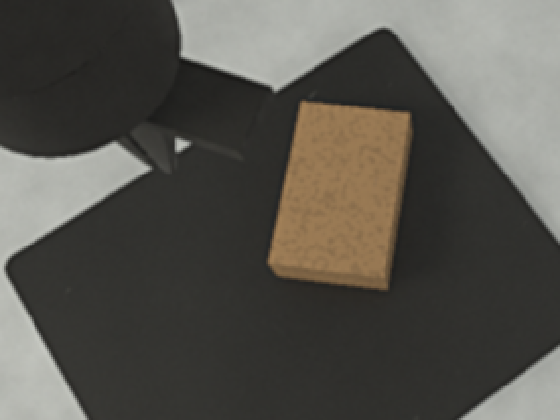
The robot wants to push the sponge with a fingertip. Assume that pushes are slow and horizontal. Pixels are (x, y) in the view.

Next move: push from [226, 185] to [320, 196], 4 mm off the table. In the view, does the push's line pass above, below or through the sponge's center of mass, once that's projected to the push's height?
Through it

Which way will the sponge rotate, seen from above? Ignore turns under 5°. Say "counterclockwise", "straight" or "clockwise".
straight
